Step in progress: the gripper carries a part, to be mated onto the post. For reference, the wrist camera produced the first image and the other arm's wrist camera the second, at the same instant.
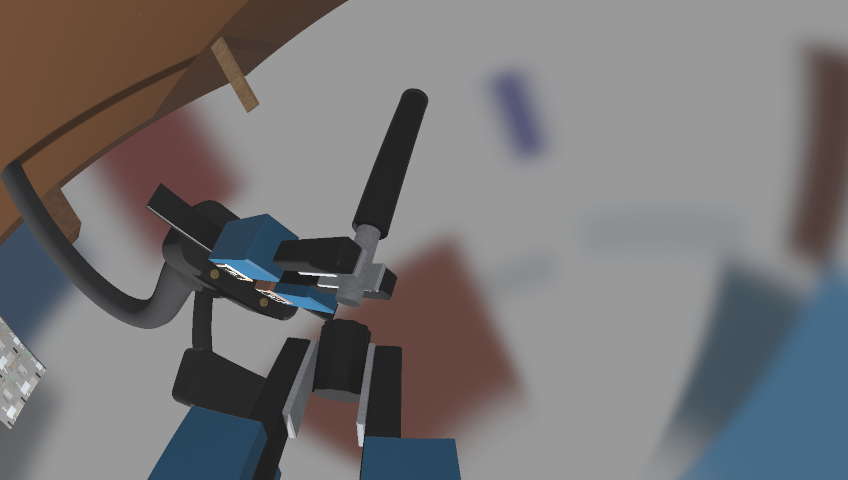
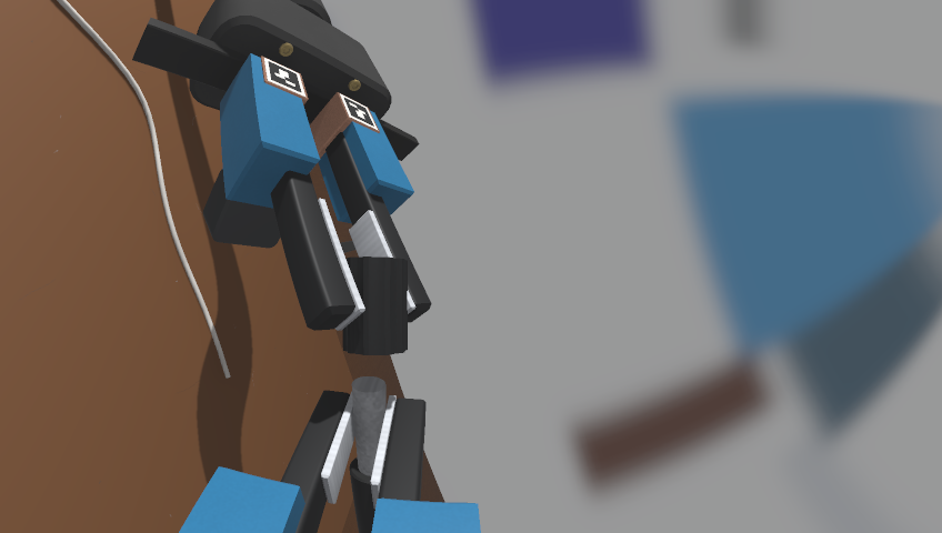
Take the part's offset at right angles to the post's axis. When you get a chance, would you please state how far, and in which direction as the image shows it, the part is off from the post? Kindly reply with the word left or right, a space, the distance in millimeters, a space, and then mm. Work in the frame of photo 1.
right 2.2 mm
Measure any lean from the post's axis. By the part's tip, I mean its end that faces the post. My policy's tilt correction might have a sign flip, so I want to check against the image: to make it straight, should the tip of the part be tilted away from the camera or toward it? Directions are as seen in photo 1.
The tip should be tilted toward the camera.
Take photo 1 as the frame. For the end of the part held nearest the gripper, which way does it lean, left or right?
right
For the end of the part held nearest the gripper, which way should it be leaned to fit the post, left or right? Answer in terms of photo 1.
left
